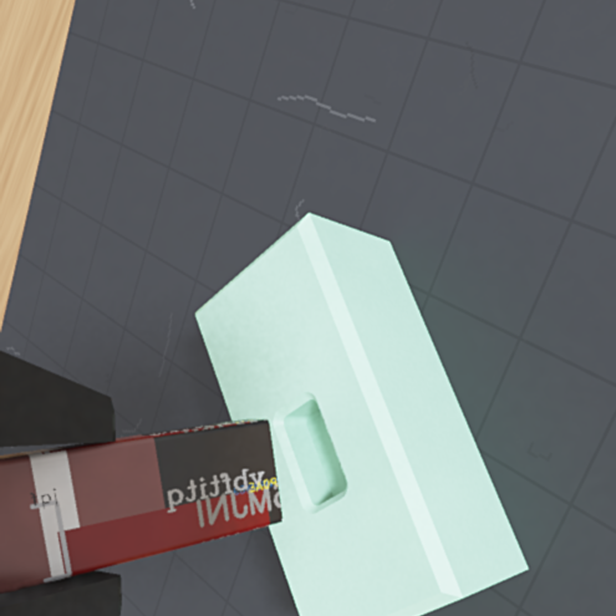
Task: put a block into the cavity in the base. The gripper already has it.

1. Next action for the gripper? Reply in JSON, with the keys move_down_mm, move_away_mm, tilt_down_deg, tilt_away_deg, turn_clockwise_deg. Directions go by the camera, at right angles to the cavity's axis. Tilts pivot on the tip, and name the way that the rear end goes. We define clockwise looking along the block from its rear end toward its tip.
{"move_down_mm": -2.2, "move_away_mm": 0.7, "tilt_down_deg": -6, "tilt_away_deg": -20, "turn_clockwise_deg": -25}

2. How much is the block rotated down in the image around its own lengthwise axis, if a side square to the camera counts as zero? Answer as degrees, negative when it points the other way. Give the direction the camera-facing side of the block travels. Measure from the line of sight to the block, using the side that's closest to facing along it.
8
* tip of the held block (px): (265, 469)
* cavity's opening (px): (309, 452)
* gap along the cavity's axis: 10.5 mm
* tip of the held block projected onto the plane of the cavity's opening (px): (313, 465)
